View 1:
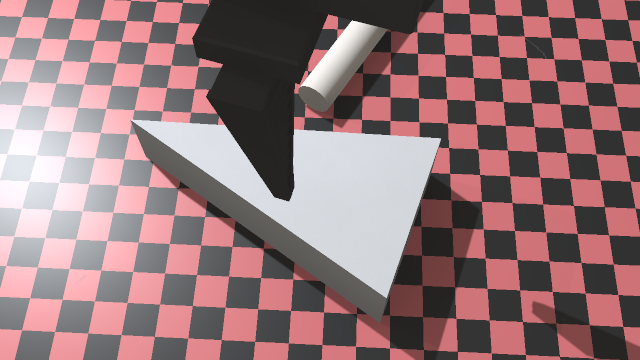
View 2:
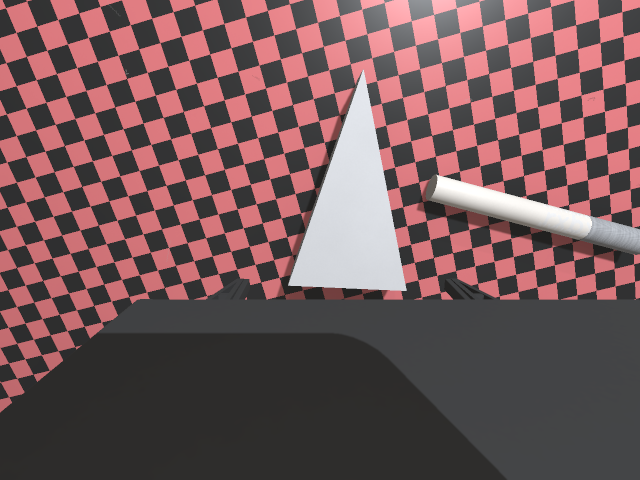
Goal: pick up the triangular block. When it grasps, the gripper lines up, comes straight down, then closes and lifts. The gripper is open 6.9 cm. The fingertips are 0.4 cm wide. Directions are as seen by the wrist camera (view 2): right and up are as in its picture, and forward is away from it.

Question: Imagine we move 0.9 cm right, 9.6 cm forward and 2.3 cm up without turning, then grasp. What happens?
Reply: It's held firmly, and lifts cleanly.

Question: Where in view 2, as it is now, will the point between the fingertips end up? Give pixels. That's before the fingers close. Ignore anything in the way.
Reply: [350, 228]
